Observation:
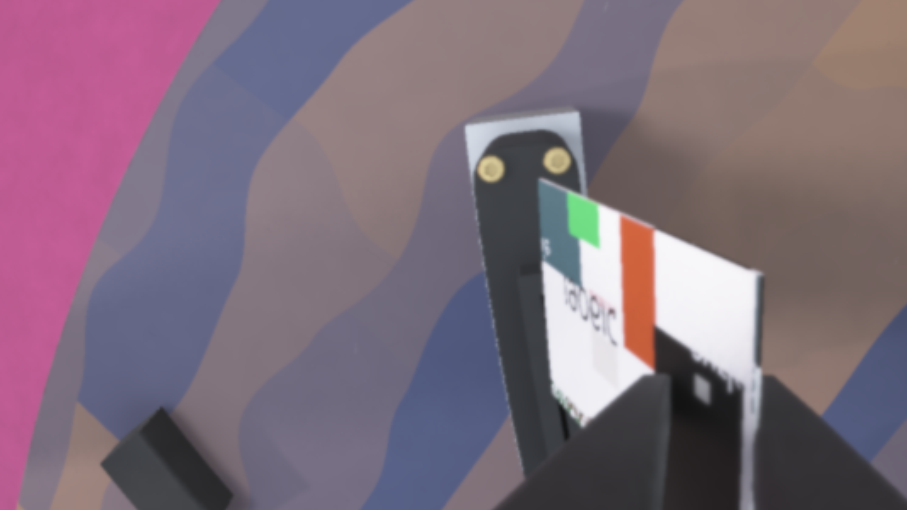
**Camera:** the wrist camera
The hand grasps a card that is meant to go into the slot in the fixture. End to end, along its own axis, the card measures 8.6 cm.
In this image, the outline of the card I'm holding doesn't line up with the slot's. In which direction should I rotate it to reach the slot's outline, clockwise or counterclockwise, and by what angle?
Counterclockwise, 3.7°.

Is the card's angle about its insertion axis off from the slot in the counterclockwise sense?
No.

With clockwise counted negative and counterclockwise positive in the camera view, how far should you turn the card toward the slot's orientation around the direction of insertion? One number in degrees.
+3.7°

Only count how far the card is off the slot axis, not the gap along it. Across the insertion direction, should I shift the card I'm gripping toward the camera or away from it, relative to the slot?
I should shift it away from the camera.

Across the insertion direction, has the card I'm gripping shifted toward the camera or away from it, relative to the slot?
It has shifted toward the camera.

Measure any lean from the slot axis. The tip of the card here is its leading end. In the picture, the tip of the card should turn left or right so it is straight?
right

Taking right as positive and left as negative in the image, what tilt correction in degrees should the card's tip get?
17.1°

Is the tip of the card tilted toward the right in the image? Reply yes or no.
no
